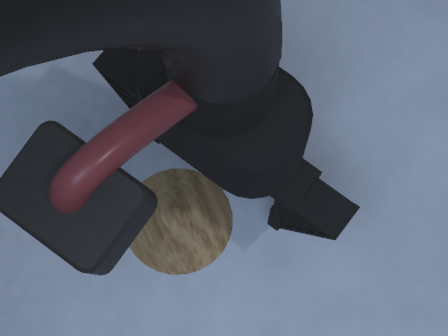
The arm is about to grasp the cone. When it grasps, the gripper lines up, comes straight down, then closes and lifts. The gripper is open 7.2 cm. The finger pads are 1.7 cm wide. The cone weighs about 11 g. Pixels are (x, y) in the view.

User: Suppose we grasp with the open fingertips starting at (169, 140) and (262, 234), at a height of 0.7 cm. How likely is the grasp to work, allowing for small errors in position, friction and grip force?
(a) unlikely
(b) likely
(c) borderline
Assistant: a
